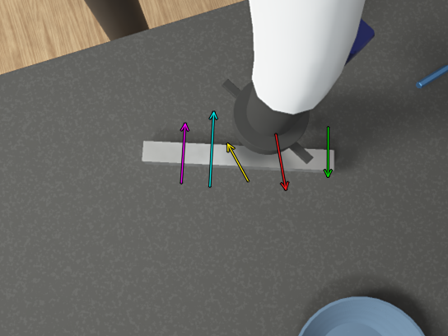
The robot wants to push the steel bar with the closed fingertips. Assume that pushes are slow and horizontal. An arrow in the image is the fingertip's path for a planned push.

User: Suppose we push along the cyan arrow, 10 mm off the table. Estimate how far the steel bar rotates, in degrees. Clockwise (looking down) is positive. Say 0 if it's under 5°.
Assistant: 35

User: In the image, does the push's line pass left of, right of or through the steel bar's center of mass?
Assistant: Left of it

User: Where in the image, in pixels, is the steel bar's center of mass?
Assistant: [237, 157]
